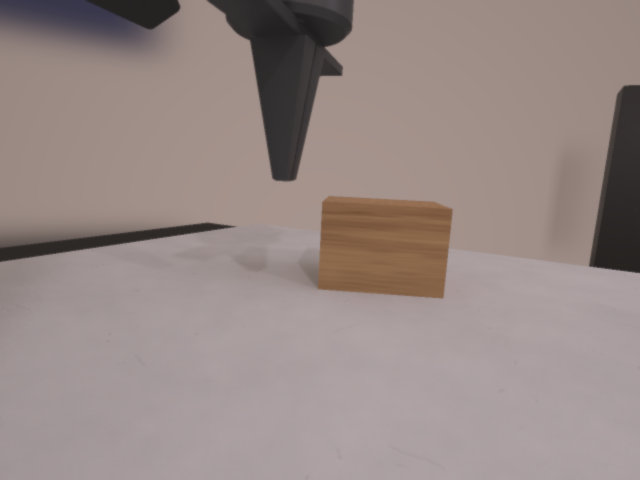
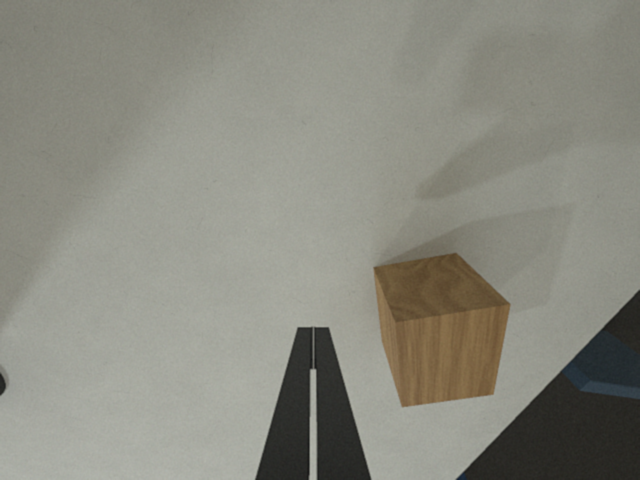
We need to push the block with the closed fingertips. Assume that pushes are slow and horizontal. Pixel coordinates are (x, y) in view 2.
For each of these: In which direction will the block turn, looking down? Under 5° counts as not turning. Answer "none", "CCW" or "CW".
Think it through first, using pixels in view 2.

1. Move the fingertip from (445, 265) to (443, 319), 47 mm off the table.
Center of mass: (430, 327)
The line of the push goes through the center of mass.
That leaves almost no lever to turn it.
Answer: none
